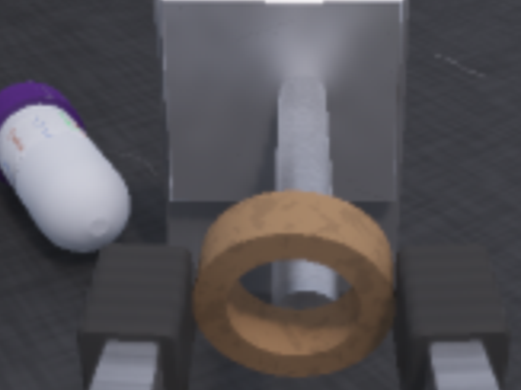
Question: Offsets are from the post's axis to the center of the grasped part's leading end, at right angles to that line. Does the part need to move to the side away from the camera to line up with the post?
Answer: Yes
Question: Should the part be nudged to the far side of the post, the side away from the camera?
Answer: Yes
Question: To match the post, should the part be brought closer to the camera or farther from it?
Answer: Farther
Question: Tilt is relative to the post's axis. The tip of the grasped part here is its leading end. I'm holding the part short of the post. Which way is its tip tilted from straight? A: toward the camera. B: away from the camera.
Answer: A
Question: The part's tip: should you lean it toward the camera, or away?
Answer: away
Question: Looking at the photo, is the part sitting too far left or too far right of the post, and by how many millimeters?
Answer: Too far left, 1.1 mm
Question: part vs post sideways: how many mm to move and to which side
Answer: 1.1 mm, right
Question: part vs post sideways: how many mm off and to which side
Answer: 1.1 mm, left
